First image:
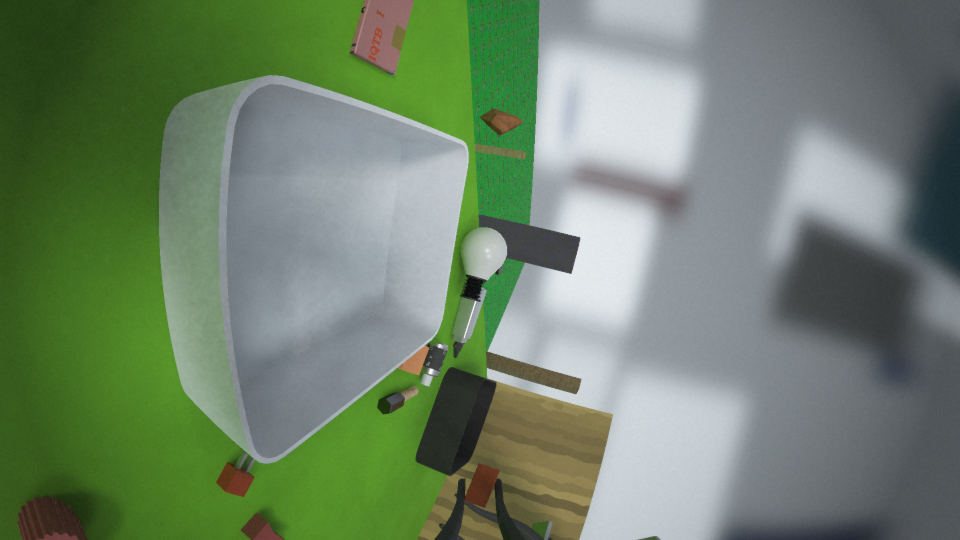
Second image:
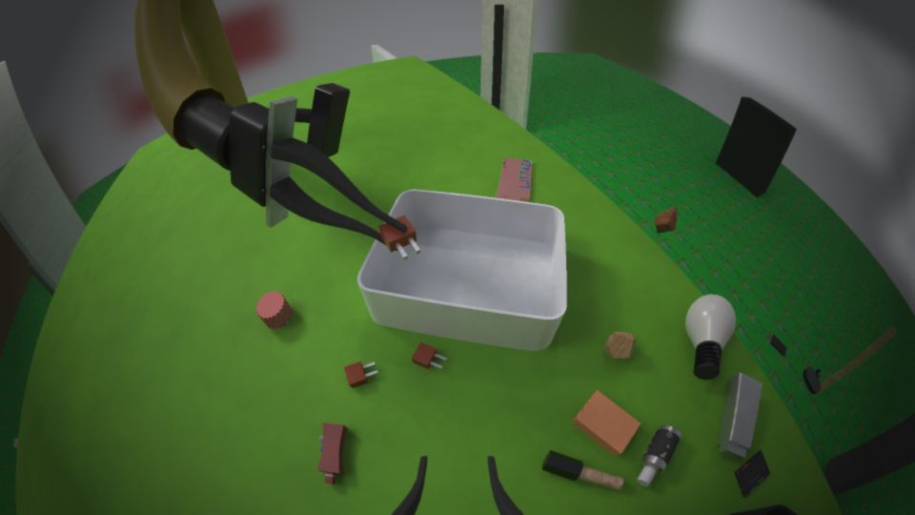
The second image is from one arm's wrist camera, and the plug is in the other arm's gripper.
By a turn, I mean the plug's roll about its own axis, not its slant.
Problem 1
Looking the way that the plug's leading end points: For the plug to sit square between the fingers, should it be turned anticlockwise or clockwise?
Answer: Anticlockwise
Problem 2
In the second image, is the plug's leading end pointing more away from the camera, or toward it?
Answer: Toward
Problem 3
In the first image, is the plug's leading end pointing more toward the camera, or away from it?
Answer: Away
